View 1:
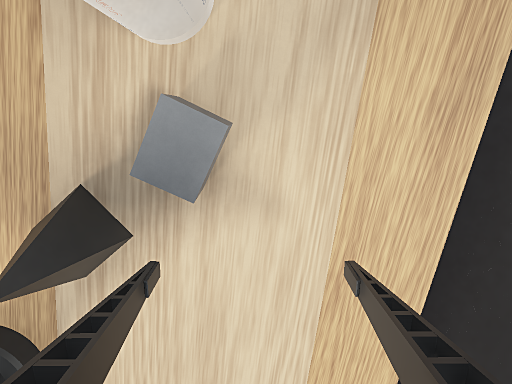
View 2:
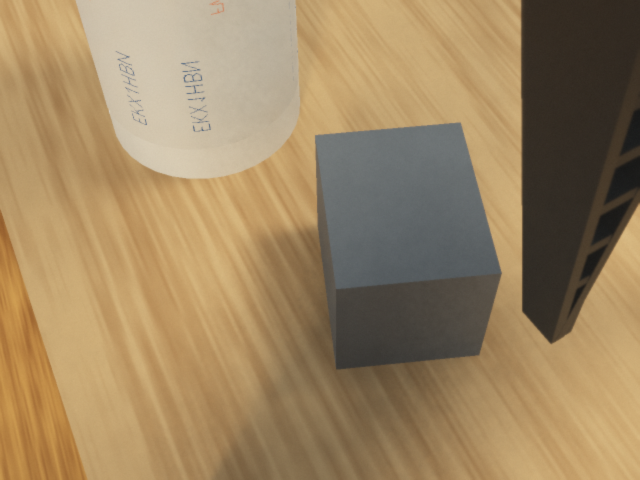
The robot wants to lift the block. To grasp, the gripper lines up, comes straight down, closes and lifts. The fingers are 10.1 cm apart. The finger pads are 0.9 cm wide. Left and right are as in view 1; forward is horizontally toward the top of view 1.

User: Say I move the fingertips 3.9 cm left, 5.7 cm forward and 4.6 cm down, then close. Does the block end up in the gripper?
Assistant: Yes.

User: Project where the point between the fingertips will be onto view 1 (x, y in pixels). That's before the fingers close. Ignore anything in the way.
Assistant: [192, 153]

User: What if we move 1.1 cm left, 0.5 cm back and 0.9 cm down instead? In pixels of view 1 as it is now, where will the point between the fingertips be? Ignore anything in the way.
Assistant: [234, 268]
